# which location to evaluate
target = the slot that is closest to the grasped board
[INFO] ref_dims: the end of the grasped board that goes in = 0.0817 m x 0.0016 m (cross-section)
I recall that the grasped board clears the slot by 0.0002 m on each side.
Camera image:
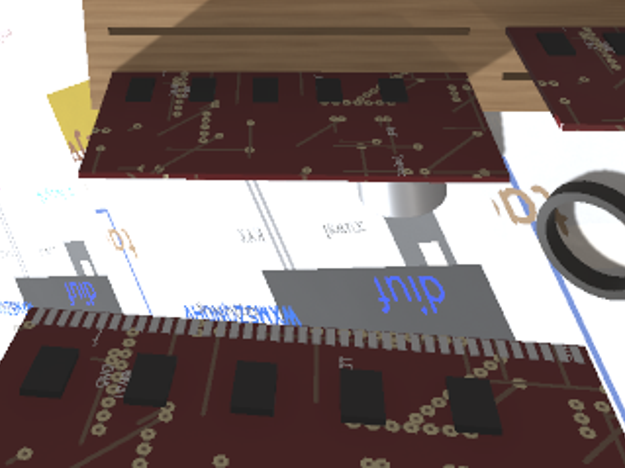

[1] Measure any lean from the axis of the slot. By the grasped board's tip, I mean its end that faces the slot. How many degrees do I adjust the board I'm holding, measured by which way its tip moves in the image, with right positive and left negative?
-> -3.4°
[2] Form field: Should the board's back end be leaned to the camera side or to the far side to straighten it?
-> The back end should be leaned 10.6° to the far side.
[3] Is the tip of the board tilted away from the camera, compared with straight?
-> Yes
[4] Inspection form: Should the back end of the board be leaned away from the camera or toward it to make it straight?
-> The back end should be leaned 10.6° away from the camera.
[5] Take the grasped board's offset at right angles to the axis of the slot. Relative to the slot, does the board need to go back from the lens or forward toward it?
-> Forward toward the lens, 10.7 mm.
